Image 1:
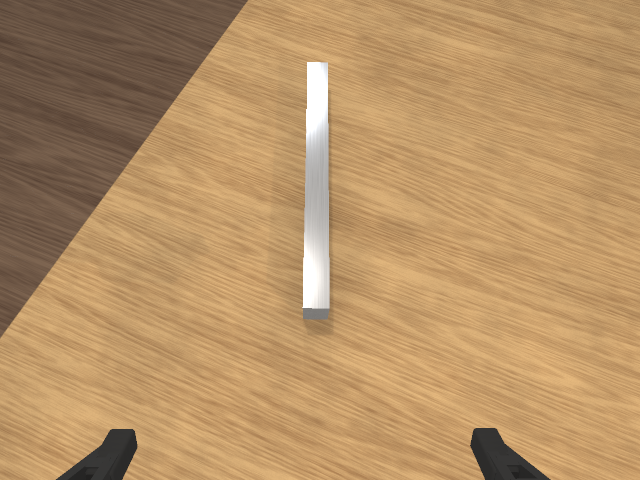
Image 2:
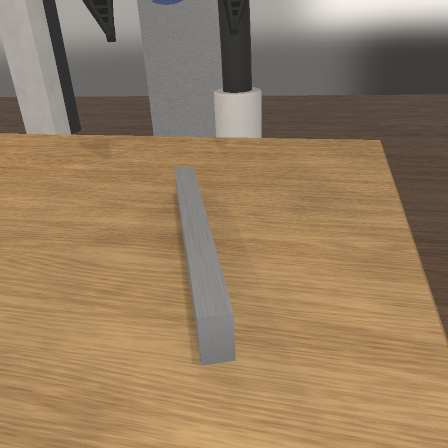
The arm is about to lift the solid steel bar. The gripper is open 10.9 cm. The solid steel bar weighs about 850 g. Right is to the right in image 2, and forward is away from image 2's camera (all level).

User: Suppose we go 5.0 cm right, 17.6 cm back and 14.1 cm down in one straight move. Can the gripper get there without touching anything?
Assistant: No.
